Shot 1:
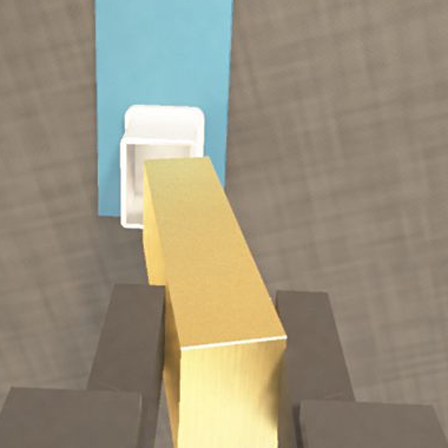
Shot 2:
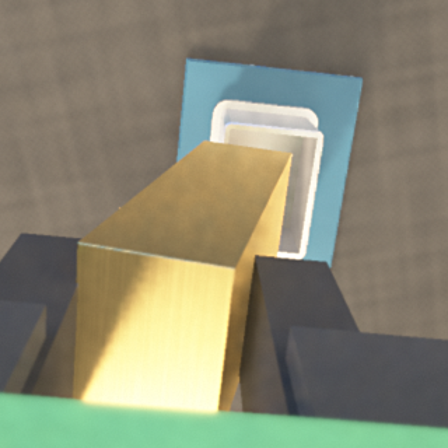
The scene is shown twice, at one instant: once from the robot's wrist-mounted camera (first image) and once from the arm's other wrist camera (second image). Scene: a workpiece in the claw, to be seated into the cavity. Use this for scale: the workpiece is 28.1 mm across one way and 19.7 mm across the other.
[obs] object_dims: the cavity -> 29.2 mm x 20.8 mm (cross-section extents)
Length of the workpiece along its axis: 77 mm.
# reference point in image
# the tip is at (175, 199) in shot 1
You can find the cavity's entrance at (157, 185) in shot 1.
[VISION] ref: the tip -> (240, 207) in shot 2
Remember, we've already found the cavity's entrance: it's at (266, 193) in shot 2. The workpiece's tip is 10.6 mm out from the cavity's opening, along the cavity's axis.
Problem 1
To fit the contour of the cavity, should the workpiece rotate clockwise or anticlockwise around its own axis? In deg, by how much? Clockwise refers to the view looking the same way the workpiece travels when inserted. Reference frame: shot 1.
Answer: 0°
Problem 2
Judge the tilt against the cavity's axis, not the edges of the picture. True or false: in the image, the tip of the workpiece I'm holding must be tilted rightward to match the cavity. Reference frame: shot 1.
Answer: True
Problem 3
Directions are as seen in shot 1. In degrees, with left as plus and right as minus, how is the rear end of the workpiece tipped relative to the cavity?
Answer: -12°
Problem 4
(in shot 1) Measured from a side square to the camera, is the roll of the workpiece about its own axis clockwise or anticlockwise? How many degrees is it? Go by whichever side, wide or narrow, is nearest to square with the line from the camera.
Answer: clockwise, 15°
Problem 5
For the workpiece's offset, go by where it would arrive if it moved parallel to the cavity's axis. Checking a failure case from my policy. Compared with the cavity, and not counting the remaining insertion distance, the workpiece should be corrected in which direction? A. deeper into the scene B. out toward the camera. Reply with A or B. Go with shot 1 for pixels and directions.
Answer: A
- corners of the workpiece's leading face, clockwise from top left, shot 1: (143, 159), (208, 156), (205, 237), (143, 242)
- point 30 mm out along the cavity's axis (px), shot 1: (146, 237)
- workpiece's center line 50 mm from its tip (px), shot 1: (204, 307)
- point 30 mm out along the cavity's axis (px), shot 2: (278, 231)
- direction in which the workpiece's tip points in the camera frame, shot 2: [0.18, -0.31, 0.94]
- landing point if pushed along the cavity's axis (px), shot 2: (238, 195)
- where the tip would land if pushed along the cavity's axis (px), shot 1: (178, 183)
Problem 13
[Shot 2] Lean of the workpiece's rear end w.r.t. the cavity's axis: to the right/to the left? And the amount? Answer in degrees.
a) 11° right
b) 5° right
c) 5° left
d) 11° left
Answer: d
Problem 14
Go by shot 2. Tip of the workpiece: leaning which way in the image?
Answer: Right
